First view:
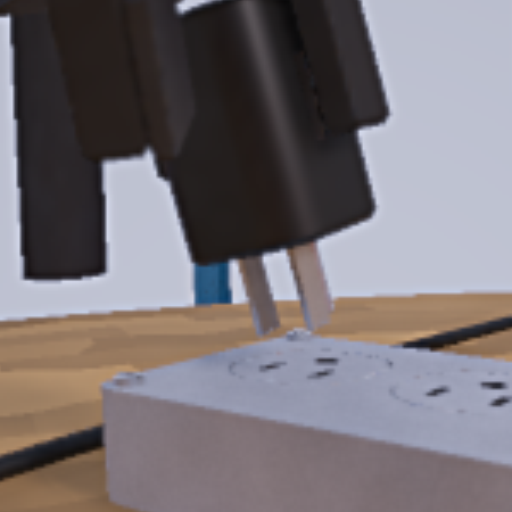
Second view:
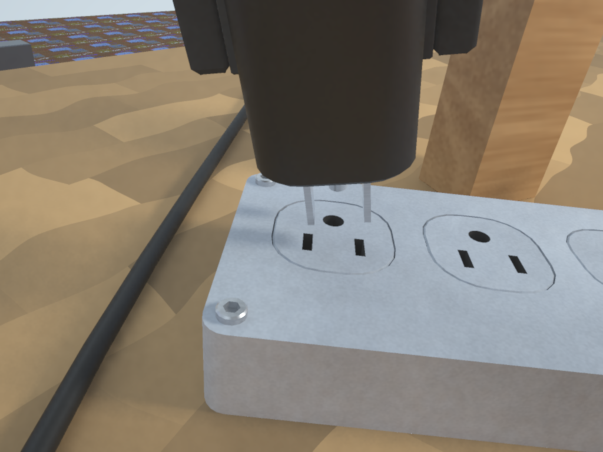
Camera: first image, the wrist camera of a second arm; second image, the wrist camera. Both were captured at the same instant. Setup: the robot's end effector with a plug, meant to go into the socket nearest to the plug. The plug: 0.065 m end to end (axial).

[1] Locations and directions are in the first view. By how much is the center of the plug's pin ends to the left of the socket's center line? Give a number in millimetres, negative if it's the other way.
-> 0
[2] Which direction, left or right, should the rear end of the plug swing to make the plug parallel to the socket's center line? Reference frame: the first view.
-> right
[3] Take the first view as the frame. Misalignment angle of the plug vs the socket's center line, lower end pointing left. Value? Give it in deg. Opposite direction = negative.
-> -14
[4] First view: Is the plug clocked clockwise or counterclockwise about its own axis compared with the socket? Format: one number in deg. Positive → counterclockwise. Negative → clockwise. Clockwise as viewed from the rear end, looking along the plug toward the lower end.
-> 0
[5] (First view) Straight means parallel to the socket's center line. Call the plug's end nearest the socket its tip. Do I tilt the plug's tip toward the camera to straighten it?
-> Yes.
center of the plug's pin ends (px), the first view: (308, 321)
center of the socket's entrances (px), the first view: (310, 365)
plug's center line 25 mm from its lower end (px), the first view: (276, 203)
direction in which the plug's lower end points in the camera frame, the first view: [0.25, 0.92, 0.31]
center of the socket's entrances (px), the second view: (333, 232)
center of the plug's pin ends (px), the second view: (338, 202)
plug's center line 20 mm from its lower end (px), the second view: (334, 128)
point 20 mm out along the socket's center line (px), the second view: (345, 160)
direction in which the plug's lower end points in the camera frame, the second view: [0.10, 0.74, 0.66]
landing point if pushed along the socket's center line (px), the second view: (333, 234)
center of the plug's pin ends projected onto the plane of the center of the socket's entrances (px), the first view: (308, 366)
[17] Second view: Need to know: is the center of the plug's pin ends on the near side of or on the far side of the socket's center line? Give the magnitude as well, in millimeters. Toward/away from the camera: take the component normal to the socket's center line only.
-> 1 mm to the near side
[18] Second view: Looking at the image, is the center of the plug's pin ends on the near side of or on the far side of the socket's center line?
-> near side
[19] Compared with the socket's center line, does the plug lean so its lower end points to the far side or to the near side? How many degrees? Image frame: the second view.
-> 11° to the far side
